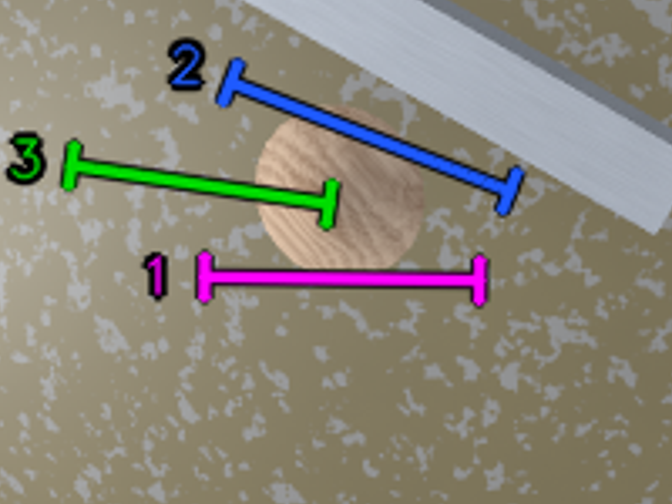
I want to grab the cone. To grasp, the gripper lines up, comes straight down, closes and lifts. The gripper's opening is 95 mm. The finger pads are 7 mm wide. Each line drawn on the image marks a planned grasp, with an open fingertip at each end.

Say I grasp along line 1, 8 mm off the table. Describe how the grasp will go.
The fingers miss it, and close on air.
